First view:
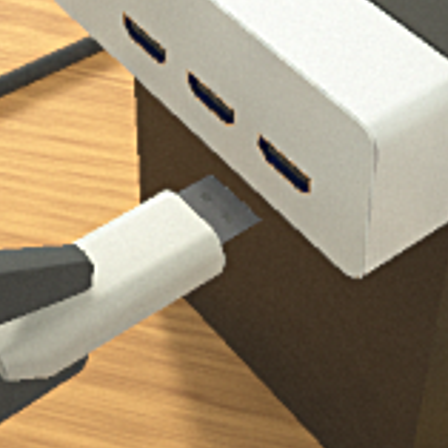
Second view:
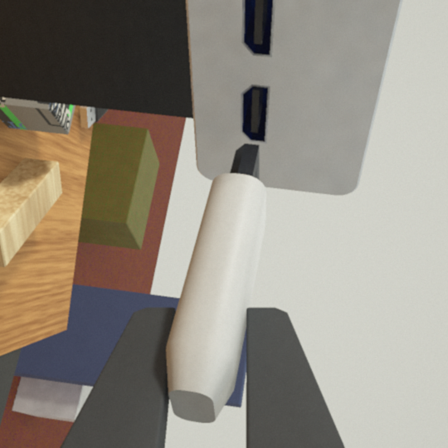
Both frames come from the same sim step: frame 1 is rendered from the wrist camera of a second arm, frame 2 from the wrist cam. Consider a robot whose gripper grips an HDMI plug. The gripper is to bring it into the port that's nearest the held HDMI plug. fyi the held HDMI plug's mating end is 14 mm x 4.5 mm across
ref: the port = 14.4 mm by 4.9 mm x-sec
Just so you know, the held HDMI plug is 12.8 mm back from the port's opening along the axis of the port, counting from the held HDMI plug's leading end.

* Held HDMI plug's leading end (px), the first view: (237, 205)
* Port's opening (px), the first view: (283, 166)
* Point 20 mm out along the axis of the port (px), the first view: (193, 216)
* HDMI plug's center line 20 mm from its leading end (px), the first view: (141, 261)
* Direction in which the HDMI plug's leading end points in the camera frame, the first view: [0.78, -0.41, 0.48]
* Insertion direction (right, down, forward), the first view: [0.78, -0.39, 0.49]
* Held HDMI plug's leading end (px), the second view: (247, 169)
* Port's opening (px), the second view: (254, 114)
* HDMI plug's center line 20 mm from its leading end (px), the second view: (228, 250)
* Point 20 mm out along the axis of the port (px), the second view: (240, 186)
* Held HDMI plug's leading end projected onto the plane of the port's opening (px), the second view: (256, 125)
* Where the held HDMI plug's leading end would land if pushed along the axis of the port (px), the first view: (293, 173)
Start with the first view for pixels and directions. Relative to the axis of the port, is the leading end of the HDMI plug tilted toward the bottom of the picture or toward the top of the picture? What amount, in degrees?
1° up
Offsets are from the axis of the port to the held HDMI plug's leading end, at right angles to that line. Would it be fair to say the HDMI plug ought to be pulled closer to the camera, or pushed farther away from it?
pushed
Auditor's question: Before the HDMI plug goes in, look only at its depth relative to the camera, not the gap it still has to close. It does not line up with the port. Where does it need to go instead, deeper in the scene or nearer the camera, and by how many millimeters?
Deeper in the scene, 2.0 mm
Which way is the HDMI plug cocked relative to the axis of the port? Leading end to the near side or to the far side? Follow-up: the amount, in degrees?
1° to the near side
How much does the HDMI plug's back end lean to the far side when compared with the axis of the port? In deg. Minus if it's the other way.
1
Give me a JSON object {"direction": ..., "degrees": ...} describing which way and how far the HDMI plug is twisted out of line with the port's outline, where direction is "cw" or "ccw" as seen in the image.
{"direction": "ccw", "degrees": 2}
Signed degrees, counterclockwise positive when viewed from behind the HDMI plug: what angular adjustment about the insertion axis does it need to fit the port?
-2
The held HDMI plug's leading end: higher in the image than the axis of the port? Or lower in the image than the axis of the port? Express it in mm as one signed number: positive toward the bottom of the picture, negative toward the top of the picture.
1.9
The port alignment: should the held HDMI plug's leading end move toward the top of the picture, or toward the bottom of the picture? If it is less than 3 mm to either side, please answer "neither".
neither
